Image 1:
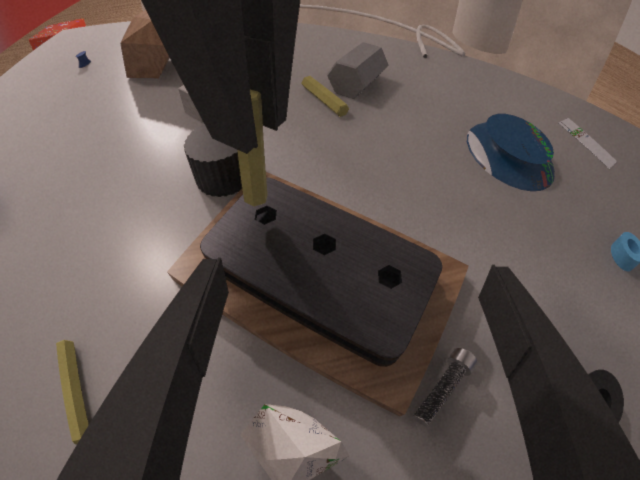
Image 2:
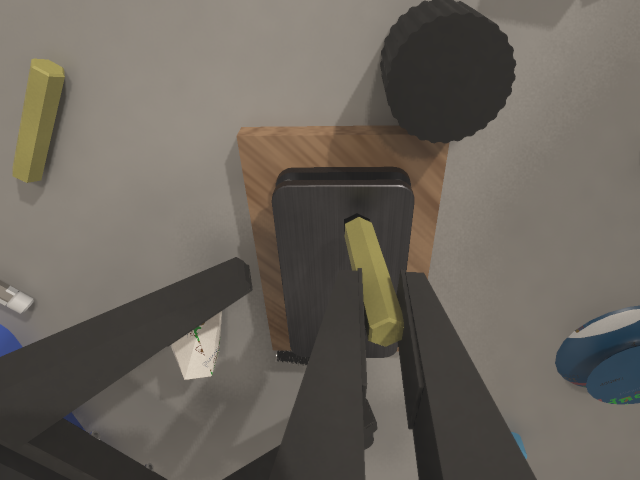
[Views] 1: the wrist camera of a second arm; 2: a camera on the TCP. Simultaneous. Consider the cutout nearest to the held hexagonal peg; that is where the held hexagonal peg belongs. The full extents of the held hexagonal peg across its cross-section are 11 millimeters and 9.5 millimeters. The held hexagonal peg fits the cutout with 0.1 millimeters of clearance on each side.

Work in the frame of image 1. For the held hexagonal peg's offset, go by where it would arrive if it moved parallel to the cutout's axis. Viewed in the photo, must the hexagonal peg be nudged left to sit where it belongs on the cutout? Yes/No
No
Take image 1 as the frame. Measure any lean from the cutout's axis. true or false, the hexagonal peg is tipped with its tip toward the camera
true
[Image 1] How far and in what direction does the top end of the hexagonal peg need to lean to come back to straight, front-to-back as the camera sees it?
7° toward the camera
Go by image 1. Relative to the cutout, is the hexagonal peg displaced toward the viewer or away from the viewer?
Away from the viewer
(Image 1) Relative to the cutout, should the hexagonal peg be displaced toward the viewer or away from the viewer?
Toward the viewer
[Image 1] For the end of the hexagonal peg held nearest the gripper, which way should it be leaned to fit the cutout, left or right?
left
